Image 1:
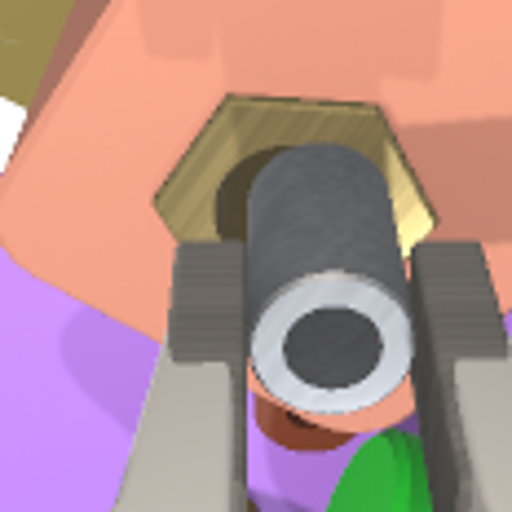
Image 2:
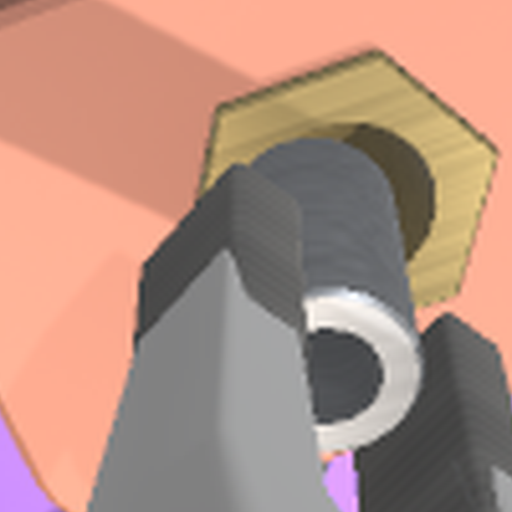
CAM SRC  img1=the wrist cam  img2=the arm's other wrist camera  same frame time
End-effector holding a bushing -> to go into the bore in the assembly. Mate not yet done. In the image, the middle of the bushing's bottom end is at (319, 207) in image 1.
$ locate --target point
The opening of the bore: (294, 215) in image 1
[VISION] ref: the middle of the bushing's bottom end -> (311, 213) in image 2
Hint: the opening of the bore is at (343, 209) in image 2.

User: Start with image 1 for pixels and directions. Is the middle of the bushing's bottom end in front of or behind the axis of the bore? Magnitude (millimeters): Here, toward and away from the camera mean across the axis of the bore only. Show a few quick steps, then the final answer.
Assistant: Image 1: leading end at (319, 207), bore at (294, 215)
Image 2: leading end at (311, 213), bore at (343, 209)
Let g be the gap along the axis, d the offset away from image 1's camera, and s the offset to the right in image 1
s ≈ 2.3 mm
In image 1 it looks -0.9 mm out along the axis: 0.55 g + 0.84 d - 0.01 s = -0.9
In image 2 it looks -0.6 mm out along the axis: 0.47 g - 0.43 d - 0.77 s = -0.6
Solving: g = 1.0 mm, d = -1.7 mm
=> 1.7 mm in front
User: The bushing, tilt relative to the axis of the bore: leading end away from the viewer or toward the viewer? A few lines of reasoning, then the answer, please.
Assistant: Leading end at (319, 207)
20 mm back along its center line: (330, 325)
If it were straight, that would be at (313, 343)
The difference has a component of 17.7 px toward the viewer
At about 9.89 px/mm, that's 17.7 / 9.89 = 1.8 mm
Its tail end leans asin(1.8 / 20) = 5° that way, so its leading end points away from the viewer
=> away
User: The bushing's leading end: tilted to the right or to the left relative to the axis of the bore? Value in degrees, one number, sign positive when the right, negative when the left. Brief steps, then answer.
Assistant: Leading end at (319, 207)
20 mm back along its center line: (330, 325)
If it were straight, that would be at (313, 343)
The difference has a component of 16.4 px to the right
At about 12.55 px/mm, that's 16.4 / 12.55 = 1.3 mm
Its tail end leans asin(1.3 / 20) = 4° that way, so its leading end points to the left
=> -4
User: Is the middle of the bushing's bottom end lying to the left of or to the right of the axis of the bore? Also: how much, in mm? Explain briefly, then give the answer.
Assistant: Leading end at (319, 207), bore at (294, 215)
Gap along the axis ≈ 0.9 mm
Pushed straight in, it lands at (320, 202)
Its miss has a component of 24.3 px to the right
Scale that way ≈ 10.79 px/mm
Offset = 24.3 / 10.79 = 2.3 mm
=> 2.3 mm right
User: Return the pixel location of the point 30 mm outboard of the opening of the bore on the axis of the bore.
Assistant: (278, 432)
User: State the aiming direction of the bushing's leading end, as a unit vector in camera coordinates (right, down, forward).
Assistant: [-0.01, -0.52, 0.85]
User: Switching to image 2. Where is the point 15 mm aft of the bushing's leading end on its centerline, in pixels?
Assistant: (320, 312)
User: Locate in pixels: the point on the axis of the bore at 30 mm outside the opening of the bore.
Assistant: (421, 417)
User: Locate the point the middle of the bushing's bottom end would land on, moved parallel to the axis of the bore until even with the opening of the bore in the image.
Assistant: (309, 208)
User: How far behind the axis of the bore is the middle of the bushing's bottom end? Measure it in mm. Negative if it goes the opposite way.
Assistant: -1.1
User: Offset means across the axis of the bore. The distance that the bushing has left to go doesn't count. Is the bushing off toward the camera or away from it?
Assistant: toward
